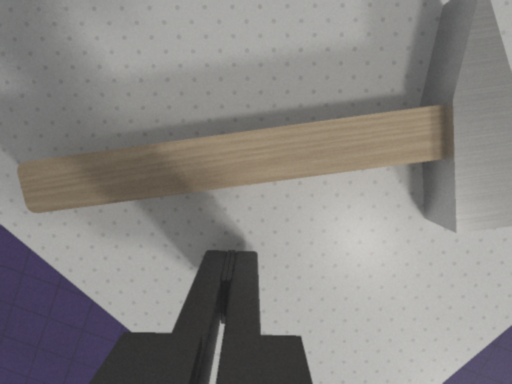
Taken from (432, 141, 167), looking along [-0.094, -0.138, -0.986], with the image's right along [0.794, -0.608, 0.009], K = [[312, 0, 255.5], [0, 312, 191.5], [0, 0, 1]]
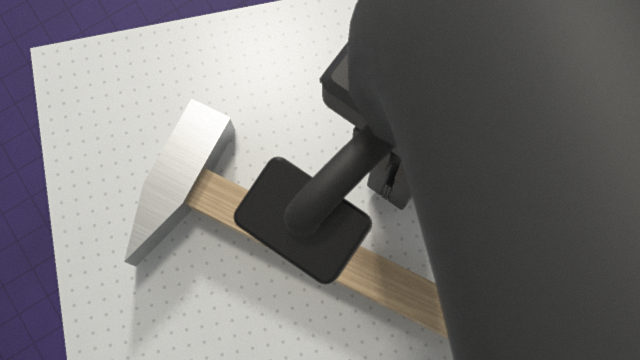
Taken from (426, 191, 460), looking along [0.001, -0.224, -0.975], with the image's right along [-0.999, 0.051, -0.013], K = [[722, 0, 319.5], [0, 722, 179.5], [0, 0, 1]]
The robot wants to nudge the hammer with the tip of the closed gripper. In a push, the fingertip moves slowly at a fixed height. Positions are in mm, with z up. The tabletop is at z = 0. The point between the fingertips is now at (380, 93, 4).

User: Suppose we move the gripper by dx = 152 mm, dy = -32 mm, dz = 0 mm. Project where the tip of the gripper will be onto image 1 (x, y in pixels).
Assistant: (498, 145)

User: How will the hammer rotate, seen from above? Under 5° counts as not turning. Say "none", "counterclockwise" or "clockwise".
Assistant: counterclockwise
